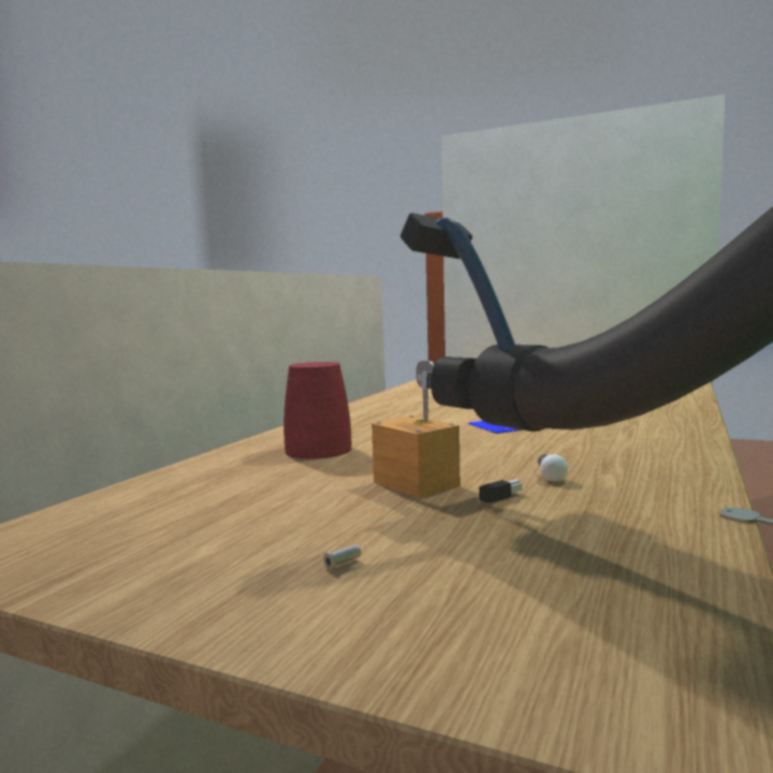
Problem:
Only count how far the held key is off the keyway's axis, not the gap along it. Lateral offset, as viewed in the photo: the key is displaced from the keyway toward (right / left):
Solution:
Right
